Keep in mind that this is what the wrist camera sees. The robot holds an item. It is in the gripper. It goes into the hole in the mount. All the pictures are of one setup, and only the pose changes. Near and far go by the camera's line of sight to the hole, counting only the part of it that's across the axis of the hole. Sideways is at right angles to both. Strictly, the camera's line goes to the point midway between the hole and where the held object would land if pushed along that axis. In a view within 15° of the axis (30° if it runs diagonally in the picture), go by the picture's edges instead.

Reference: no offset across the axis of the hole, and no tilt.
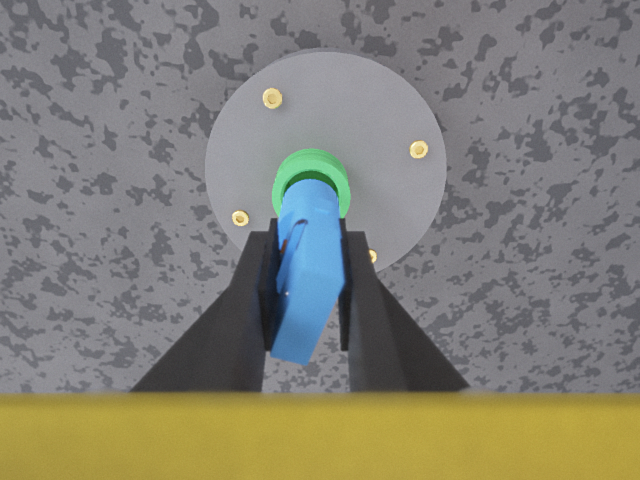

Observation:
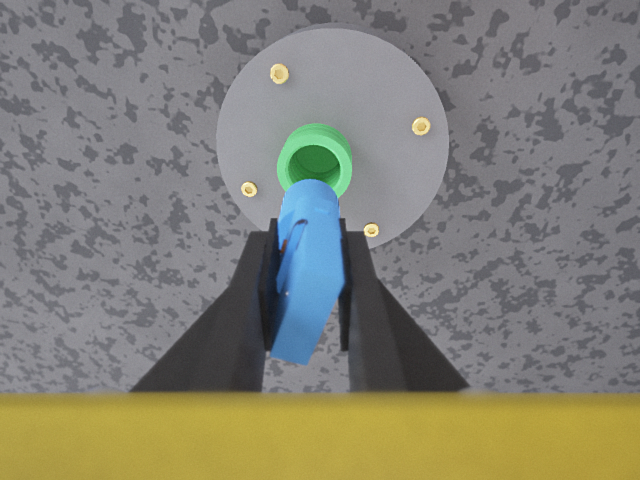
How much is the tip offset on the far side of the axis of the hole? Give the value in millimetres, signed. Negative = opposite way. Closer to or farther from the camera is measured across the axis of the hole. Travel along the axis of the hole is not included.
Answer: 4.3
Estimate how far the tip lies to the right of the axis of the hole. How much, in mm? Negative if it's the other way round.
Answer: 0.9
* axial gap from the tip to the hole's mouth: 11.5 mm

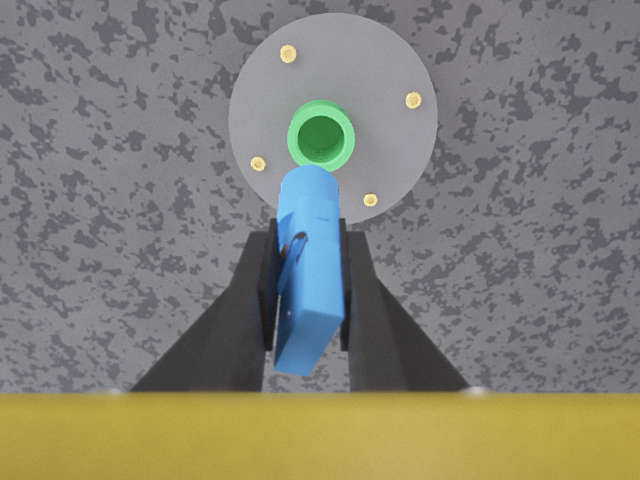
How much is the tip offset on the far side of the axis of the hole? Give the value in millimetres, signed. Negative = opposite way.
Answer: 4.5
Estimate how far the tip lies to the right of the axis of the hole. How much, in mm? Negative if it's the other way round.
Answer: -3.0
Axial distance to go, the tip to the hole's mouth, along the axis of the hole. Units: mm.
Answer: Unclear from nearly end-on: about 23 to 38 mm. A look from the side would settle it.

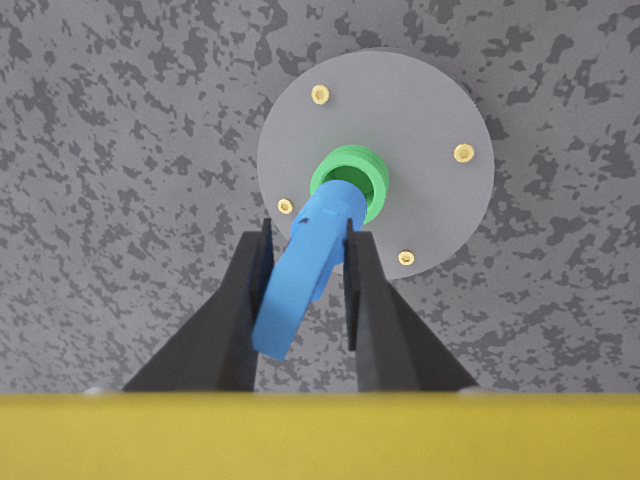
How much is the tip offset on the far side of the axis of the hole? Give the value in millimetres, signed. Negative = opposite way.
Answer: 0.1
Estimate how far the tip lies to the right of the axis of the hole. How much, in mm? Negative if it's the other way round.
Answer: 0.0
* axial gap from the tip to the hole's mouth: 7.5 mm

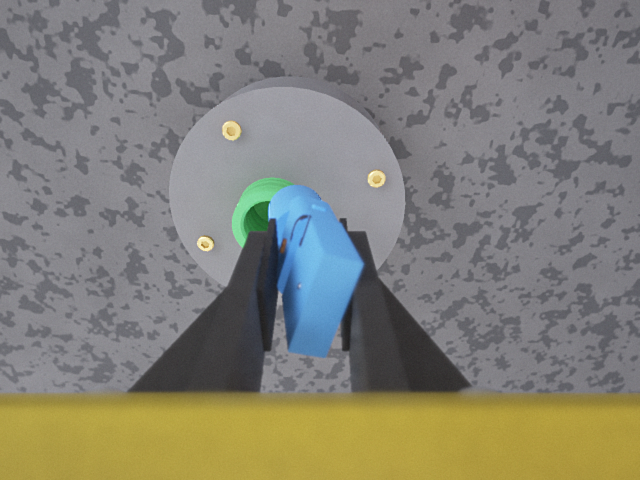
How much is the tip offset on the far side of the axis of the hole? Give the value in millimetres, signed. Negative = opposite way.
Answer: -8.2
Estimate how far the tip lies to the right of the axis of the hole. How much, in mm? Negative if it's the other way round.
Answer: 6.1
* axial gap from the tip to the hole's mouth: 1.2 mm

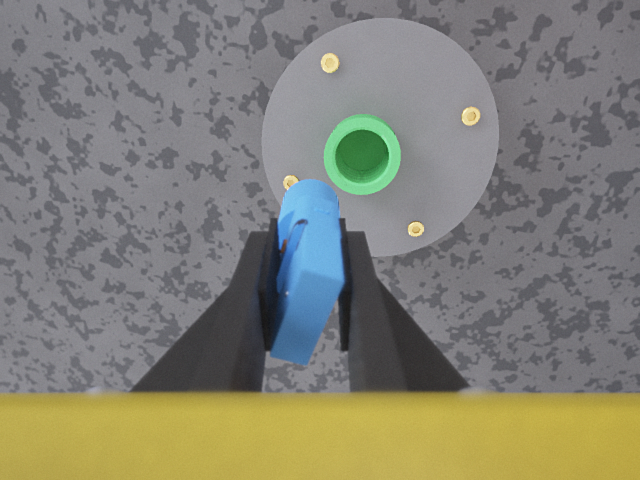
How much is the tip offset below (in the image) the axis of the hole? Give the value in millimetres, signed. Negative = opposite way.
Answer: 10.4
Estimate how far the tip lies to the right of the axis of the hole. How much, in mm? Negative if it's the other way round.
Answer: -13.9
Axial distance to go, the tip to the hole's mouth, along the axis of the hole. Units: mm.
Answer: Unclear from nearly end-on: about 6 to 19 mm. A look from the side would settle it.

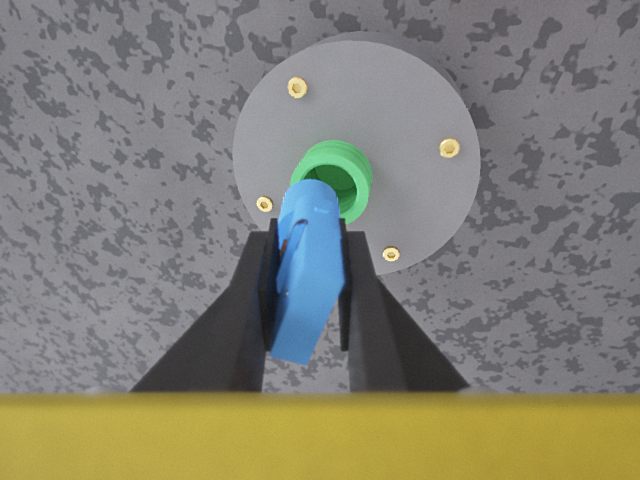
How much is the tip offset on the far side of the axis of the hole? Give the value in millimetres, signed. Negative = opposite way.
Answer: 3.7
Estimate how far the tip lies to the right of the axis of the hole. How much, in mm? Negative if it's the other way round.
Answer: -3.5
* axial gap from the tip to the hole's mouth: 2.6 mm

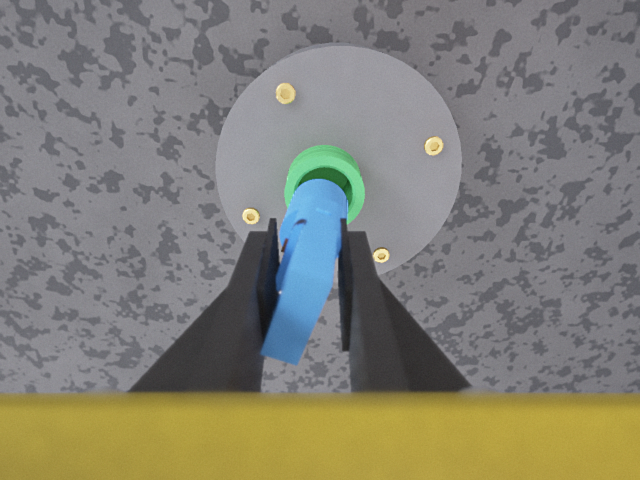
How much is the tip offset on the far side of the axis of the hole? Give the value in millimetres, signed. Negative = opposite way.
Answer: 1.4
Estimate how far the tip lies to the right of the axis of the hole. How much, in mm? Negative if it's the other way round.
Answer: -1.1
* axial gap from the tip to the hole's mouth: 0.7 mm
